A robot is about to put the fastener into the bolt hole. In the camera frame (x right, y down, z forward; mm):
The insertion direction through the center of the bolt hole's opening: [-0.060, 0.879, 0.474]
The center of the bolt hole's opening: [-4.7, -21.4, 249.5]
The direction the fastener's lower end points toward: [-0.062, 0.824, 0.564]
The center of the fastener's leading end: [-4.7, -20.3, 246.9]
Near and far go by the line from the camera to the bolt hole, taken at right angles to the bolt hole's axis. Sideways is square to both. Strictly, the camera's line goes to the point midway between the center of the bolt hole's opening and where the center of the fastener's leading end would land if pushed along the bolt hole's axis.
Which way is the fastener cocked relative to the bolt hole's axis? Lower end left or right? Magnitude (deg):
0°

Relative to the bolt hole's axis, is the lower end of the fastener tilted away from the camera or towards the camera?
Away

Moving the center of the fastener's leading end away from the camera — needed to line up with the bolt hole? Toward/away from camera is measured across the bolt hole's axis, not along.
Yes
